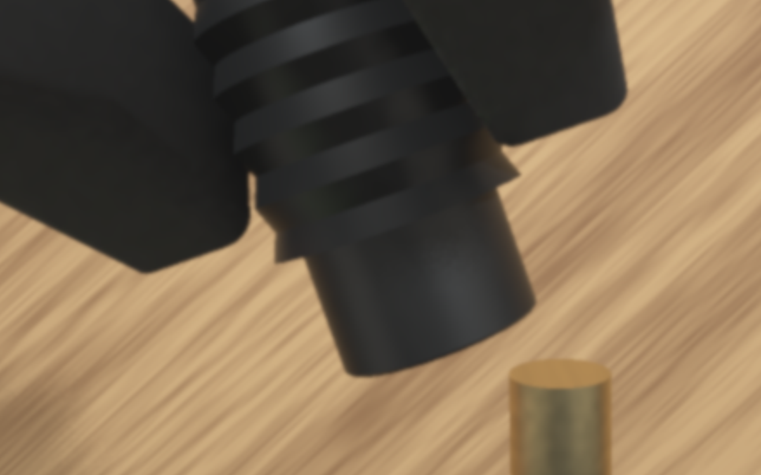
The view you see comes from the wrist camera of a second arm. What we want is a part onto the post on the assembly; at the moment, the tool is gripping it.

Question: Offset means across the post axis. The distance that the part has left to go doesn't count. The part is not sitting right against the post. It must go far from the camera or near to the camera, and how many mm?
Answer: Far from the camera, by 5.9 mm.

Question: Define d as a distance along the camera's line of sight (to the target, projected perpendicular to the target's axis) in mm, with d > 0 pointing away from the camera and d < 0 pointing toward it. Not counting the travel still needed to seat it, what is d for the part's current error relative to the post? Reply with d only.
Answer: -5.9

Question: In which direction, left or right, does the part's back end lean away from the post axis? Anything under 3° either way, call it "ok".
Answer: Left

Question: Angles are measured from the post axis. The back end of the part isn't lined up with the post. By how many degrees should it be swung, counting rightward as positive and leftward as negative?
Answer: +19°

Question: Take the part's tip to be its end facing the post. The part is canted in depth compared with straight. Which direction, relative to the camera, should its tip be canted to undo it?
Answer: Away from the camera

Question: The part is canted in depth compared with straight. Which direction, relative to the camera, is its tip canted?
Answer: Toward the camera

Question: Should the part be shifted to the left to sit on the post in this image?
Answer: No

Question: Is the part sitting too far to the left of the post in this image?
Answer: Yes
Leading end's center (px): x=442, y=337
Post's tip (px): x=559, y=372
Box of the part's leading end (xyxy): [346, 299, 538, 379]
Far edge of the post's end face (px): x=557, y=358
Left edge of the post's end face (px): x=508, y=373
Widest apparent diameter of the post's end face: 103 px
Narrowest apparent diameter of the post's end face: 30 px
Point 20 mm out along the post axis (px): x=557, y=120
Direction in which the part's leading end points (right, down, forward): [0.33, 0.94, 0.04]
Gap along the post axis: 4.5 mm
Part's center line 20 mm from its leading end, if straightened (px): x=437, y=62
